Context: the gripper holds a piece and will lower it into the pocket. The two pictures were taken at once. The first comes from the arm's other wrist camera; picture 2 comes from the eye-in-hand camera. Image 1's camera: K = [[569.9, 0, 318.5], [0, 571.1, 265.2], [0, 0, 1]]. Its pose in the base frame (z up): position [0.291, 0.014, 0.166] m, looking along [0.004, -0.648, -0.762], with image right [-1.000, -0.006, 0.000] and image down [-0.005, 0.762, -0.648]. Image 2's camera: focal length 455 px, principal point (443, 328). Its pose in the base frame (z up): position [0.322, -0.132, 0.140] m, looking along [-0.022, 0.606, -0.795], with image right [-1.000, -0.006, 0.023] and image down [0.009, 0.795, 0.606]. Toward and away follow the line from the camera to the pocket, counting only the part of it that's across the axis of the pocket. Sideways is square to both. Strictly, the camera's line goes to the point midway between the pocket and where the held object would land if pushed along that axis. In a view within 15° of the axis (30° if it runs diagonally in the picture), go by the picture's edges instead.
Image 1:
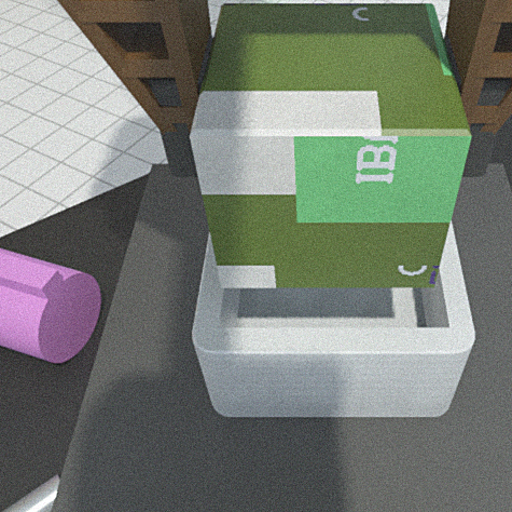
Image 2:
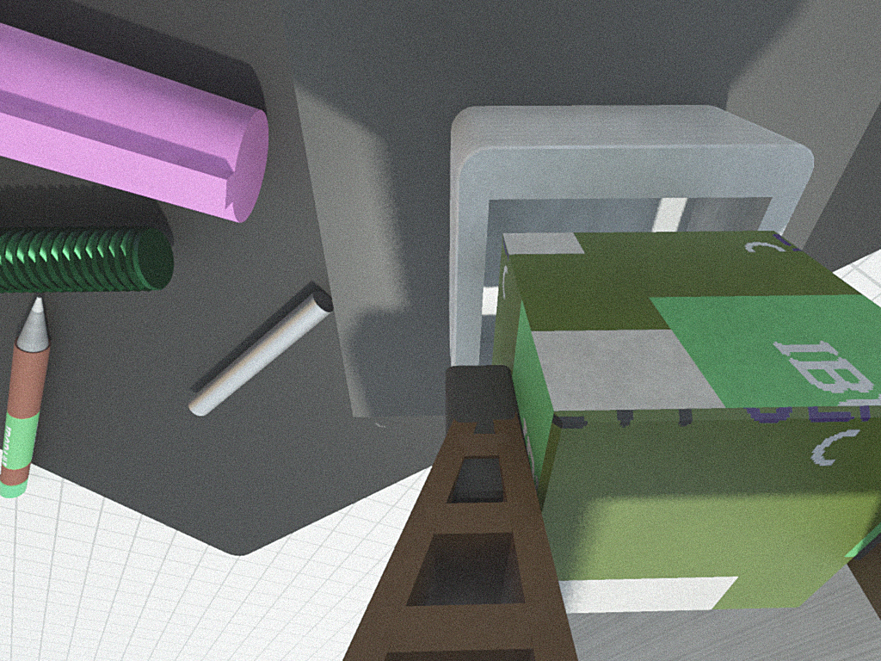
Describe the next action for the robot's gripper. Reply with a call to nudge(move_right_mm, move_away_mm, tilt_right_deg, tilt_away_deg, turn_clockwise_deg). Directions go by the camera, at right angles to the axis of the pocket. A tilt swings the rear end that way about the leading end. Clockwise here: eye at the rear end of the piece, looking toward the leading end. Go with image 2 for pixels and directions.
nudge(0.8, 1.4, 0, 0, 0)
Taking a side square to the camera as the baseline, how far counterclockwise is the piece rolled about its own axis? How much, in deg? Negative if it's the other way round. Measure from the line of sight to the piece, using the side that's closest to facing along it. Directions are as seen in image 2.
-32
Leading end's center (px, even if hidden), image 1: (326, 215)
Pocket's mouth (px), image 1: (332, 242)
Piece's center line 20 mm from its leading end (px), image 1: (327, 144)
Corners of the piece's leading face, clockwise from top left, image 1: (243, 157), (408, 157), (429, 287), (226, 287)
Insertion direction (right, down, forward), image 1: [0.00, 0.65, 0.76]
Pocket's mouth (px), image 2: (601, 314)
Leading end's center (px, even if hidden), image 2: (607, 336)
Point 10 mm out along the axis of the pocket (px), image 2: (617, 345)
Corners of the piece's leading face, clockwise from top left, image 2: (506, 235), (764, 233), (682, 411), (490, 414)
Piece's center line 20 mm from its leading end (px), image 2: (648, 417)
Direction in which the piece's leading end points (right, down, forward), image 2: [-0.02, -0.60, 0.80]
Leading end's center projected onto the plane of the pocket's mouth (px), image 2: (595, 311)
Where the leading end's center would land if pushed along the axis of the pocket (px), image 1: (326, 240)
